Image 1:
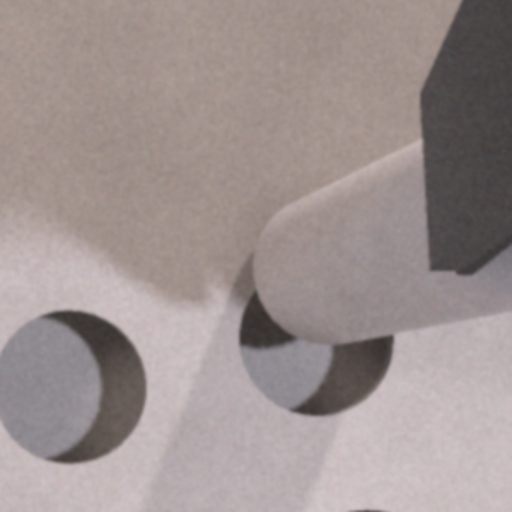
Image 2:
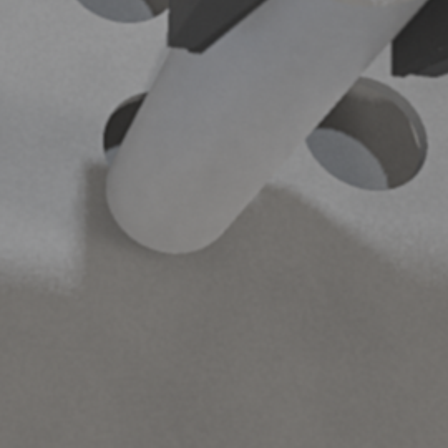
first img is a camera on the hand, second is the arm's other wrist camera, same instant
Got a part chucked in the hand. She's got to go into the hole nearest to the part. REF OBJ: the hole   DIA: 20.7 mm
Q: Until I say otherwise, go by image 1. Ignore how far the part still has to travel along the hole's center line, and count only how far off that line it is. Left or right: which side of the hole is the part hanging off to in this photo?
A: right
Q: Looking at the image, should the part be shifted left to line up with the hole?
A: Yes
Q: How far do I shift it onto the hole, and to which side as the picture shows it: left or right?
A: 0.8 mm to the left
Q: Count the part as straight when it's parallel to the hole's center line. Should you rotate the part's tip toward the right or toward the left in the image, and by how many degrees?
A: Toward the right, 5°
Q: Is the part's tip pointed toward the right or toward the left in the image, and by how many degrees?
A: Toward the left, 5°
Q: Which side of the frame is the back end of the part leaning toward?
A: Right
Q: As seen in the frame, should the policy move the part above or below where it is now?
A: Below
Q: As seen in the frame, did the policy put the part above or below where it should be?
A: Above
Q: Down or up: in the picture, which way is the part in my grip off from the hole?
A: up
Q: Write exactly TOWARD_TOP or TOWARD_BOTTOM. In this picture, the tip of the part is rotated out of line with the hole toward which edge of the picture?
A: TOWARD_BOTTOM
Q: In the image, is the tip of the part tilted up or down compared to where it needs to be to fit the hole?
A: down
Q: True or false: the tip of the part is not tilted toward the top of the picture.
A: True
